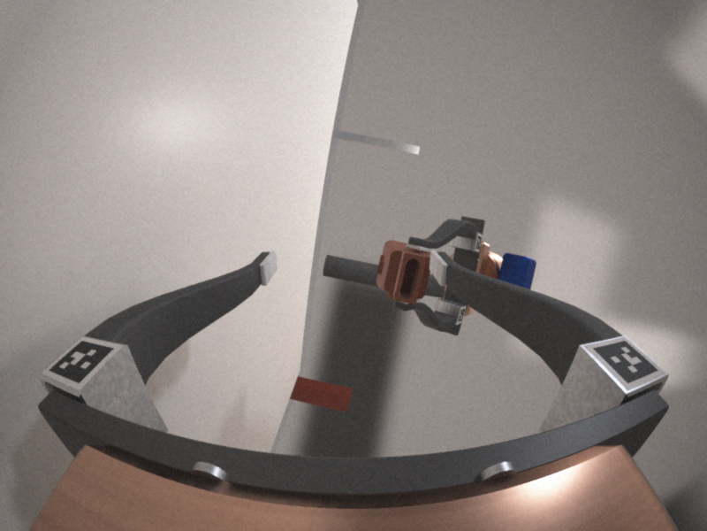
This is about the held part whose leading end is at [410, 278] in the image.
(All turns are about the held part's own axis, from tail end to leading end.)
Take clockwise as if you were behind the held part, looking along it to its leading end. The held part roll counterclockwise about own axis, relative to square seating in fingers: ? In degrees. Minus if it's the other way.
0
